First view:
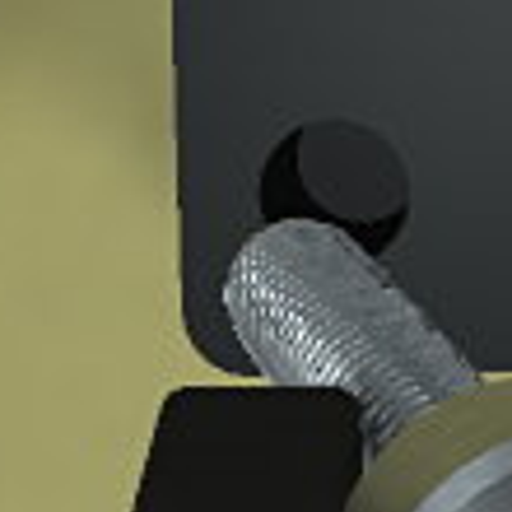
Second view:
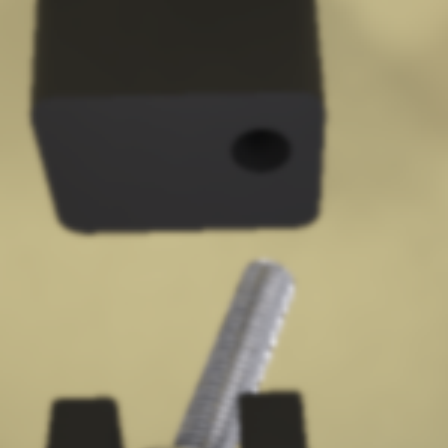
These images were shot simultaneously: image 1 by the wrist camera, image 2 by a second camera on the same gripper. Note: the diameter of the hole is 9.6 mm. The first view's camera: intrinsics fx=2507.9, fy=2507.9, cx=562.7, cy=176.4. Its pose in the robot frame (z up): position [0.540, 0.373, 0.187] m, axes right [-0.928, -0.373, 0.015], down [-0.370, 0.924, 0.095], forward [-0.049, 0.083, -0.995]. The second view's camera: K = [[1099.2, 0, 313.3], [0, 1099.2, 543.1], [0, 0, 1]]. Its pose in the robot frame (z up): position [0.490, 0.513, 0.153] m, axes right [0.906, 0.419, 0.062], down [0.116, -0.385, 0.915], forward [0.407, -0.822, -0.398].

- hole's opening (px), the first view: (334,194)
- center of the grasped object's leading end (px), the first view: (296,287)
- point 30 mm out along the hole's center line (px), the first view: (290,253)
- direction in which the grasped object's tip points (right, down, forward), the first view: [-0.32, -0.24, 0.91]
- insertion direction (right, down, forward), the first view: [-0.01, -0.10, 1.00]
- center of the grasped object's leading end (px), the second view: (269,279)
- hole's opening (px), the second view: (261,151)
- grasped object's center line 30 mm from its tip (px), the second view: (208,436)
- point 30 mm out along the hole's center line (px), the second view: (270,311)
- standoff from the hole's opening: 26.0 mm
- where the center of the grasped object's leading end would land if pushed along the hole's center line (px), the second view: (261,140)
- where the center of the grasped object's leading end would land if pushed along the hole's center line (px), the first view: (333,230)

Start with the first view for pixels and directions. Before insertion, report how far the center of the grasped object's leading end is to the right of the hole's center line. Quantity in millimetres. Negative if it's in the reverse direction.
-0.1

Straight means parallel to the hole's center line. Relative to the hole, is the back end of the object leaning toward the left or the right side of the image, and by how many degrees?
Toward the right side, 18.1 degrees

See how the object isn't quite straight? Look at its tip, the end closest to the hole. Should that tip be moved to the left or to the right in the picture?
Right

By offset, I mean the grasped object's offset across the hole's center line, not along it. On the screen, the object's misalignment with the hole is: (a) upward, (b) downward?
(b) downward

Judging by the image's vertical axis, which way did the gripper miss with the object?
Down

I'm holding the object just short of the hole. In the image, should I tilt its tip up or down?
Down

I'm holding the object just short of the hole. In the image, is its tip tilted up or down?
Up
